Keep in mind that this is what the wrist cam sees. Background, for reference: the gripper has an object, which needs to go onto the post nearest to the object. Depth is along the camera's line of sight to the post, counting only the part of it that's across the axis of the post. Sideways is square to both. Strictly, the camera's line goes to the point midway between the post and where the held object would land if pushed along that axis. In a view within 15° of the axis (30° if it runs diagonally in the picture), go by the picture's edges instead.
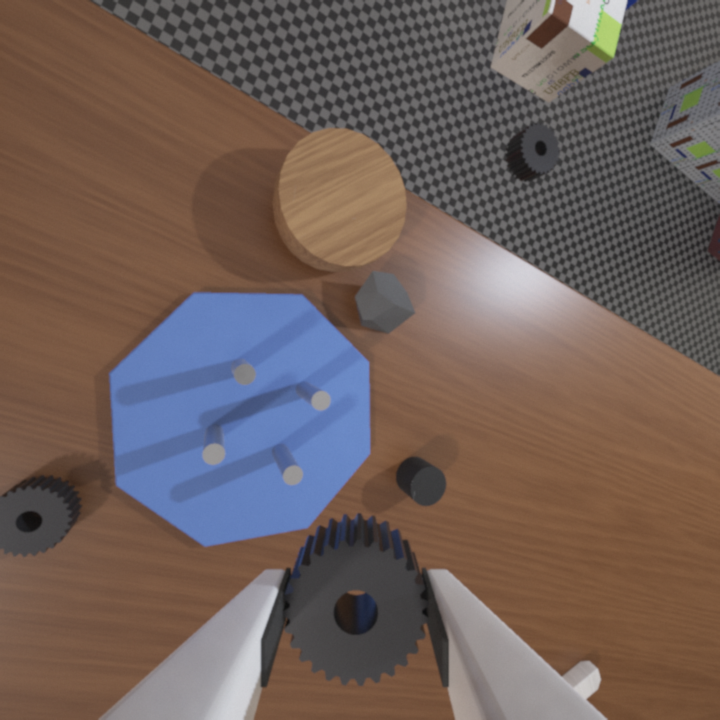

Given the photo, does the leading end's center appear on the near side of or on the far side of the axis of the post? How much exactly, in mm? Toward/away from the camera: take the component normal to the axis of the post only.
3.2 mm to the near side
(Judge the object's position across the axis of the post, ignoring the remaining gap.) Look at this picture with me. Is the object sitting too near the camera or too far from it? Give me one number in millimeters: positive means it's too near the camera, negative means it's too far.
+3.2 mm
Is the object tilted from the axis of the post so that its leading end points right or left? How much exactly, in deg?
16° right
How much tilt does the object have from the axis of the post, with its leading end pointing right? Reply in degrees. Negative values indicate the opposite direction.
16
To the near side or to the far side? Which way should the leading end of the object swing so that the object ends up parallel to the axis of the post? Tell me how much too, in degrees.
13° to the near side
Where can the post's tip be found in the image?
[293, 475]
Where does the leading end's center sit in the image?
[356, 575]
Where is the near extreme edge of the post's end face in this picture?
[288, 467]
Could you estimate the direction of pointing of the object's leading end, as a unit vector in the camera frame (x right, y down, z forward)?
[0.00, 0.00, 1.00]
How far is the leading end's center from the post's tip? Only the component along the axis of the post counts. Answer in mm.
82.1 mm
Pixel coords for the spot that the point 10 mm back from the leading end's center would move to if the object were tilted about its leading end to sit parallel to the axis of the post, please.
[371, 602]
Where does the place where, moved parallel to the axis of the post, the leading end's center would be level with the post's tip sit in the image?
[293, 466]
